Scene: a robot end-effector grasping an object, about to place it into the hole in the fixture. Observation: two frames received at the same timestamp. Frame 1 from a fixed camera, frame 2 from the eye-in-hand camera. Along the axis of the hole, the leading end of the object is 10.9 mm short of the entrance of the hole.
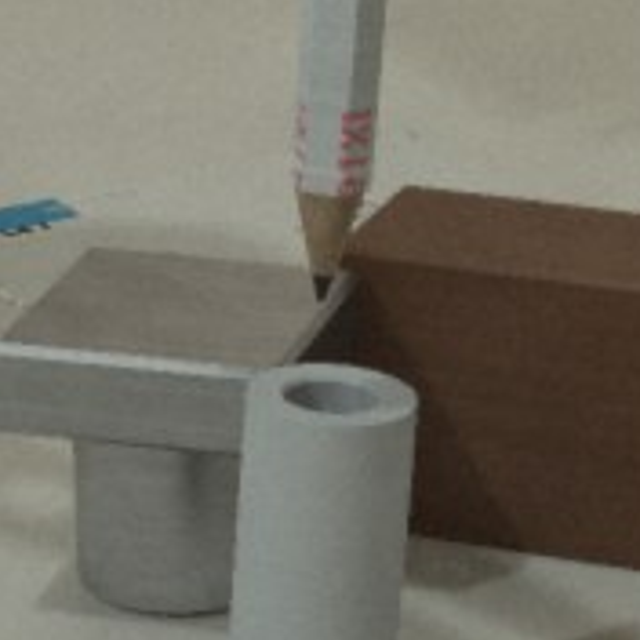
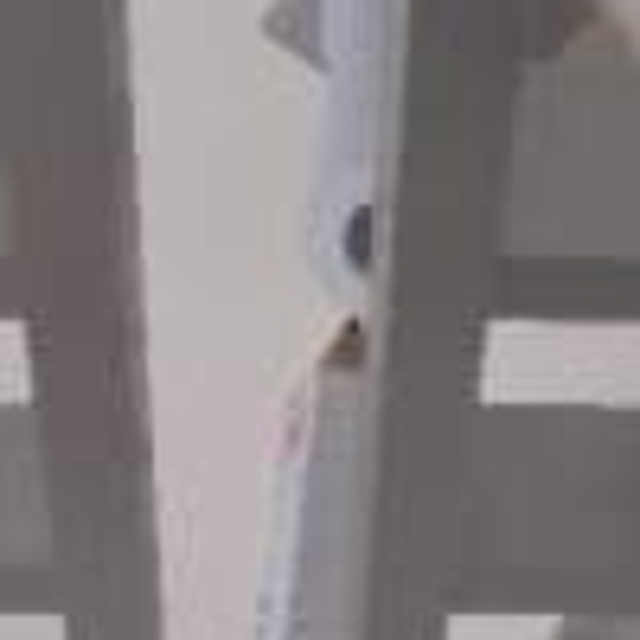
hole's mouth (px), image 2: (404, 246)

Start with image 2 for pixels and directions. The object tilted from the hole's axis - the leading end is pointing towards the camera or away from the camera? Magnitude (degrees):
1° away
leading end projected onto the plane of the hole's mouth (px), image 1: (313, 403)

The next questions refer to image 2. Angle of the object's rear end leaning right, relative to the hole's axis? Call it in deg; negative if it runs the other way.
1

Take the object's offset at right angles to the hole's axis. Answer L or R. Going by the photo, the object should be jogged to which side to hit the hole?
R

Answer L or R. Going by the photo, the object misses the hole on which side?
L
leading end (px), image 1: (321, 300)

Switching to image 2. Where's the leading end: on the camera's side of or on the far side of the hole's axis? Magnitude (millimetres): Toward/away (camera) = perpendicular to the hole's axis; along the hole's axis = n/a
0.6 mm to the far side
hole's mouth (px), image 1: (331, 394)
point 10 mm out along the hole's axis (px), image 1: (339, 300)
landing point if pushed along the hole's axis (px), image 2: (364, 246)
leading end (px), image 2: (353, 319)
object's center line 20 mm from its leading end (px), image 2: (335, 469)

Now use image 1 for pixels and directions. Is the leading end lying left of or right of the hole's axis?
left

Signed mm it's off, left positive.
1.8 mm
